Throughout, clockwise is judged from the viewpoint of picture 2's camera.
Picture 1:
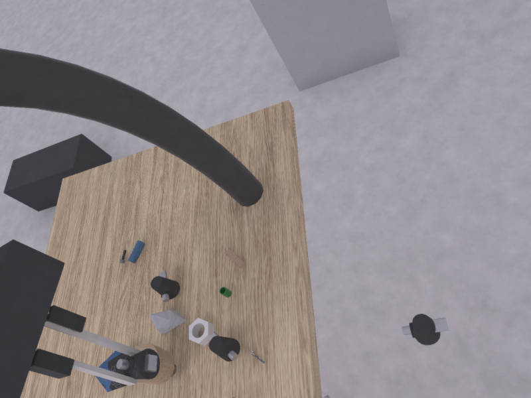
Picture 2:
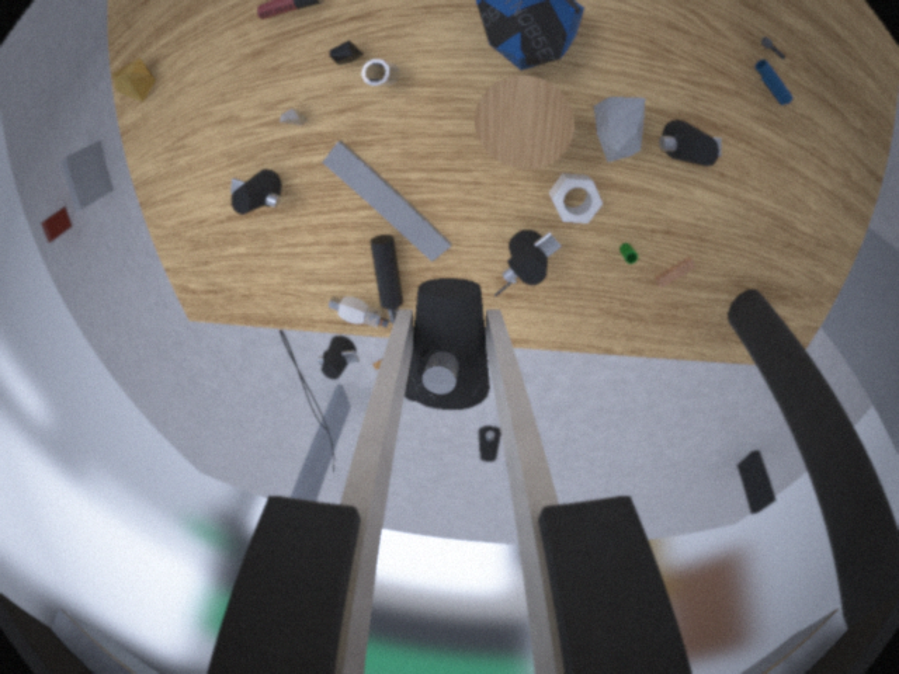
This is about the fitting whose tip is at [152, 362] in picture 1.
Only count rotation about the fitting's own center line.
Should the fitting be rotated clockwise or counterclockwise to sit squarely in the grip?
counterclockwise
